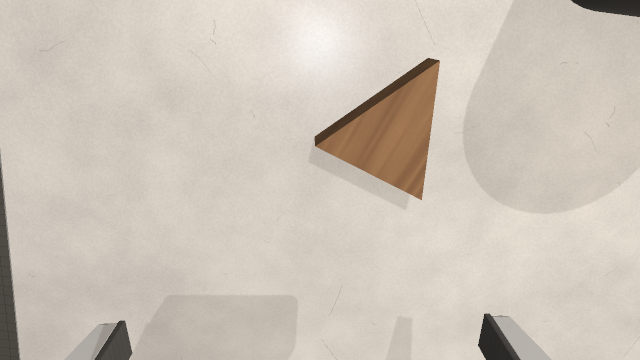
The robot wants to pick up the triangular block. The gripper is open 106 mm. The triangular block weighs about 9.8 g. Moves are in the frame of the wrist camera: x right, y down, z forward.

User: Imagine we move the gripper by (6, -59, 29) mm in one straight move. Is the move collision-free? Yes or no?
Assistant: Yes
